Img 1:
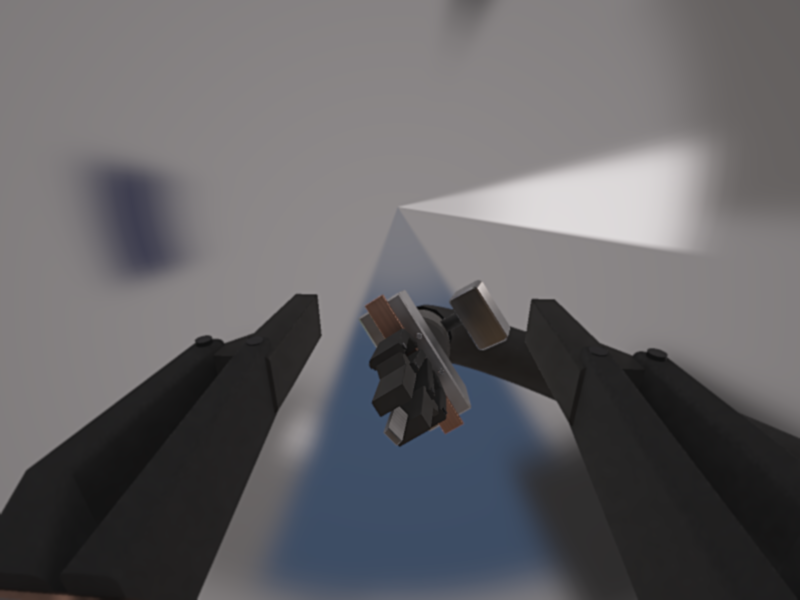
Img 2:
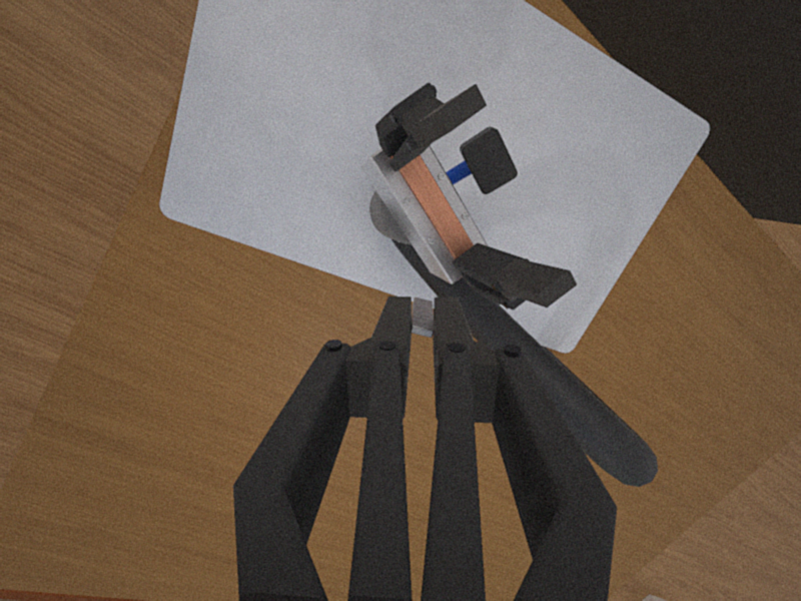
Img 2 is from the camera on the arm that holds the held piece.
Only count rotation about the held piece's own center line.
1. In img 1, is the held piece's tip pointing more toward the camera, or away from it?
toward

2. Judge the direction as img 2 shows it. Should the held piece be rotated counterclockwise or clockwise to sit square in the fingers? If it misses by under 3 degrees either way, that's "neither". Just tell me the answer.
counterclockwise

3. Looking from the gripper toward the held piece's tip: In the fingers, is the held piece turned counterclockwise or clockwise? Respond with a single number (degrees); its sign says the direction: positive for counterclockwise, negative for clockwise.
-13.6
